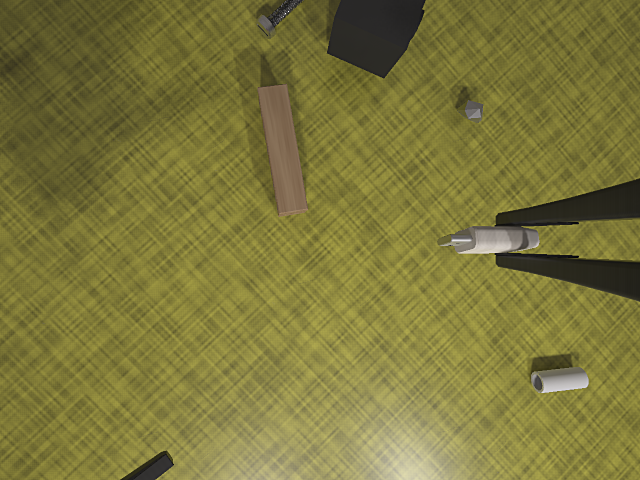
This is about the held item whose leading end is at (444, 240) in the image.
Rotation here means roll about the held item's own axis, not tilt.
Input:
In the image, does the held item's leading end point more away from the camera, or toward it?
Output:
Toward

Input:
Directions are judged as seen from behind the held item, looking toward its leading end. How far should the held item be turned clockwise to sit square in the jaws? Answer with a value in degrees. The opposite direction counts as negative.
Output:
-10.8

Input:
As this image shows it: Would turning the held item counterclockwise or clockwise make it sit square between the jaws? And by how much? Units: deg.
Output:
10.8° clockwise

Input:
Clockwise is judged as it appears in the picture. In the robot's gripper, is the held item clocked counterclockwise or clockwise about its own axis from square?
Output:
Counterclockwise
